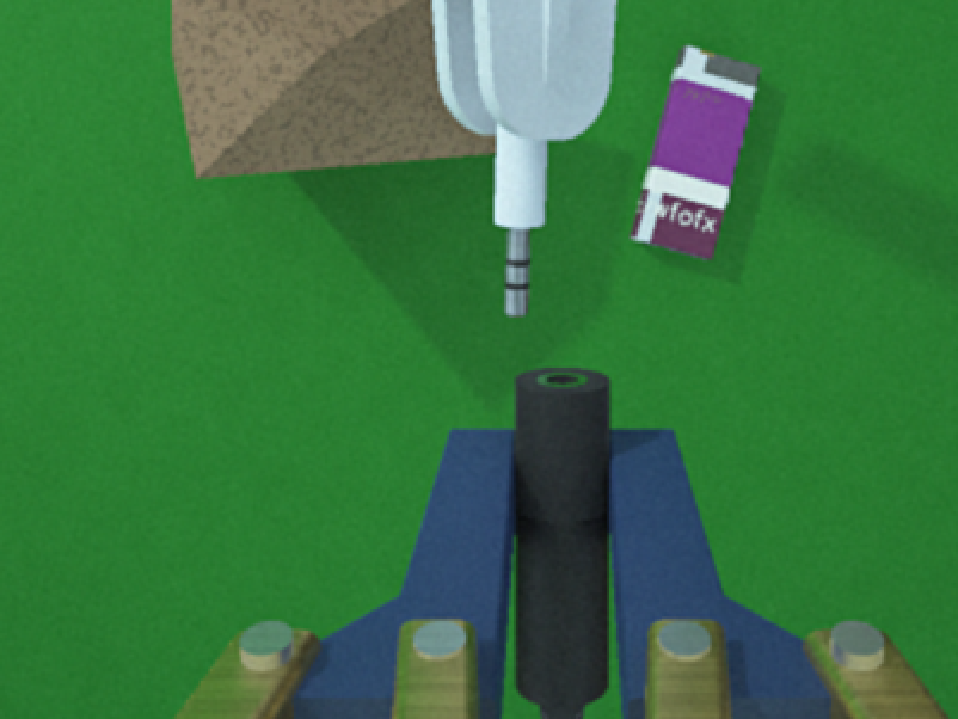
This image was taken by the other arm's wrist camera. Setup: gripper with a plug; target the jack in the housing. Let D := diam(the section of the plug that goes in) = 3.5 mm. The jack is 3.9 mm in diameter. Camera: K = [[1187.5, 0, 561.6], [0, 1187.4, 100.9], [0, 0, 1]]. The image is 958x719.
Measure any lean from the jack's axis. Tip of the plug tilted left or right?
Left
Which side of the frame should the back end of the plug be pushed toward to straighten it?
Left
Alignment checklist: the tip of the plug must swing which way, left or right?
right
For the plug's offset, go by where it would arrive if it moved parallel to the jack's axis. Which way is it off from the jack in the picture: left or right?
Left
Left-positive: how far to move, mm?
-6.0 mm
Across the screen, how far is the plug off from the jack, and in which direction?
6.0 mm to the left
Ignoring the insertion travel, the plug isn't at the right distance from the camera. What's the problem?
It's too far from the camera.
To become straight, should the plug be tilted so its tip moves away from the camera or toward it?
It should be tilted so its tip moves toward the camera.
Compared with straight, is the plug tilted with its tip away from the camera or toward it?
It's tilted with its tip away from the camera.
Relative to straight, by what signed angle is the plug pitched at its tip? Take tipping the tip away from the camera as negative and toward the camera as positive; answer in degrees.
-5°
